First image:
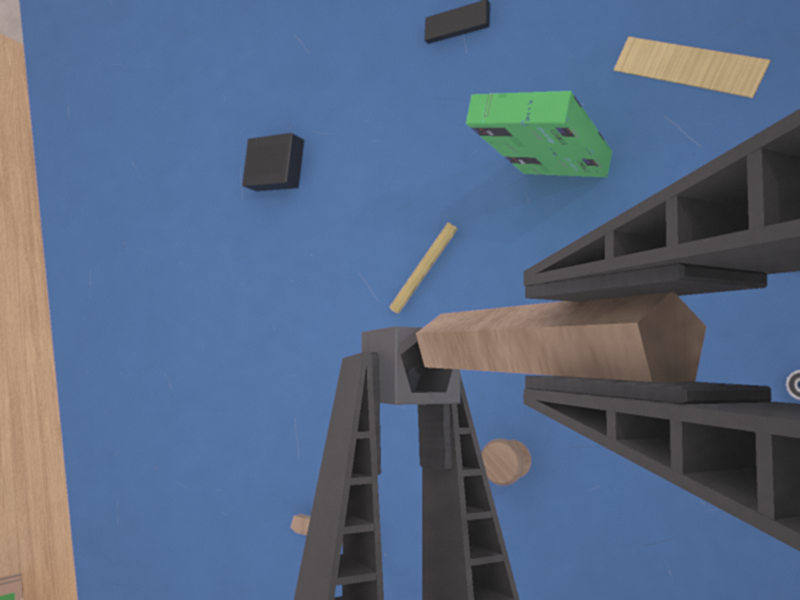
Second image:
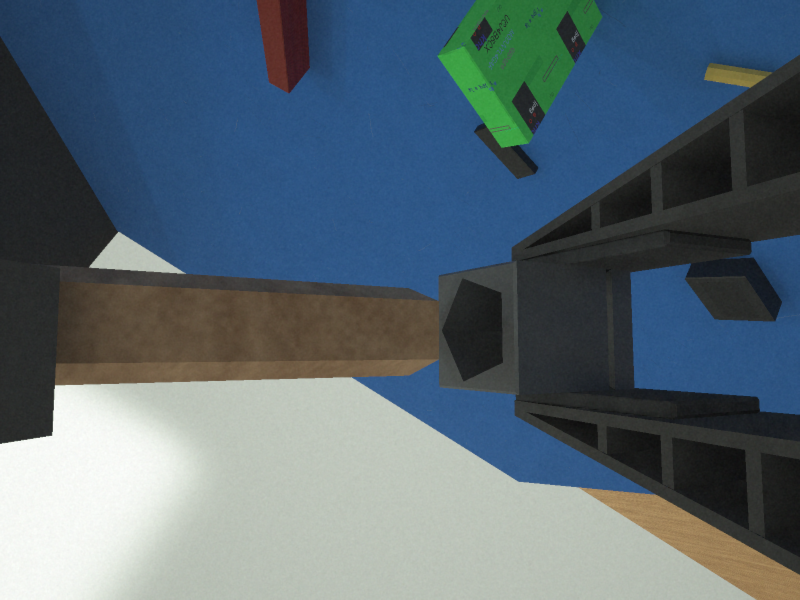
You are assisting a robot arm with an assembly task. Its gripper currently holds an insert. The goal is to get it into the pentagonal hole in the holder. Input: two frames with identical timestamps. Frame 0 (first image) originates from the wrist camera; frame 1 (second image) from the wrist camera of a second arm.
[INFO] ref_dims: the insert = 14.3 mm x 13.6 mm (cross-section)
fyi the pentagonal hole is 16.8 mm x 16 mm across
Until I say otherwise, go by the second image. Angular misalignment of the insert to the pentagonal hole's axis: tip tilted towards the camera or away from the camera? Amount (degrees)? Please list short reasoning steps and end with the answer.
If it were straight, the insert would be seen about 58° from end-on
It's seen about 56° from end-on
Its rear end leans 58 - 56 = 2° towards the camera, so its tip points away from the camera
So: away, 2°
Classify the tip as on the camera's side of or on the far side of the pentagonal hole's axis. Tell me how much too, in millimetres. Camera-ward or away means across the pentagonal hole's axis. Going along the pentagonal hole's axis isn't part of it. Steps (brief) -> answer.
The second image: tip at (416, 331), pentagonal hole at (473, 329)
The first image: tip at (440, 343), pentagonal hole at (429, 365)
Let g be the gap along the axis, d the offset away from the second image's camera, and s the offset downward in the second image
s ≈ 0.5 mm
In the second image it looks 9.0 mm out along the axis: 0.8 g + 0.6 d = 9.0
In the first image it looks -5.6 mm across the axis (down is positive): -1.0 d - 0.07 s = -5.6
Solving: g = 7.1 mm, d = 5.6 mm
So: far side, 5.6 mm
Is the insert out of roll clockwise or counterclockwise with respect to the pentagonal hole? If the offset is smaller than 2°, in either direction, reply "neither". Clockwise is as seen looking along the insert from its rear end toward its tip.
neither
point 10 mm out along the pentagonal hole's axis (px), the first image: (447, 365)
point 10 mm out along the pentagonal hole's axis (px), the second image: (419, 328)
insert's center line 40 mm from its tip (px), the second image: (151, 326)
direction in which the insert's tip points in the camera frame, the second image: [0.84, 0.04, 0.53]
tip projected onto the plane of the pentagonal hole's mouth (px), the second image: (452, 331)
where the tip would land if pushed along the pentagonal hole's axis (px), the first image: (428, 344)
